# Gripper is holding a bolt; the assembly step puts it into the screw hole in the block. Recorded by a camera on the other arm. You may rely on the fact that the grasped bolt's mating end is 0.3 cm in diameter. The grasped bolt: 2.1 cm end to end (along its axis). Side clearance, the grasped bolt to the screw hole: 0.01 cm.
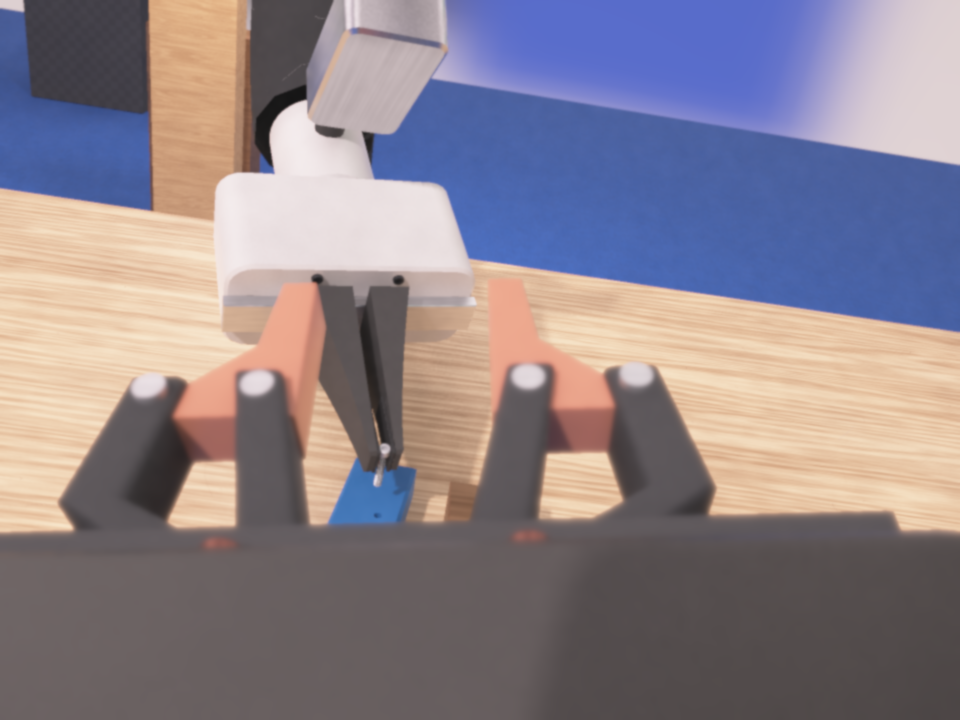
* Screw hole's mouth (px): [377, 515]
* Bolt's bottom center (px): [377, 483]
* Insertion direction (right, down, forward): [-0.15, 0.87, 0.46]
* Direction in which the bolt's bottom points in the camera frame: [-0.21, 0.73, 0.65]
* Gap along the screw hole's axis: 12 mm
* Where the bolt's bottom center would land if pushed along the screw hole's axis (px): [374, 508]
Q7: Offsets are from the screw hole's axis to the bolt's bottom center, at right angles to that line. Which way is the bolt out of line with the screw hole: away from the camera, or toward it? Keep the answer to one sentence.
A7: It is out of line away from the camera.
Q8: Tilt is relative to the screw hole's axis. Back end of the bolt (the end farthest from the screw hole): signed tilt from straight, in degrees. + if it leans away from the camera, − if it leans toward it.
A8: -14°
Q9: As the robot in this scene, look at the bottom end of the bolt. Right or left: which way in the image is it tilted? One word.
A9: left
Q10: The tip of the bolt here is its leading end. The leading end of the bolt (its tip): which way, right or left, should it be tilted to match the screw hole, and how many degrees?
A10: Right, 3°
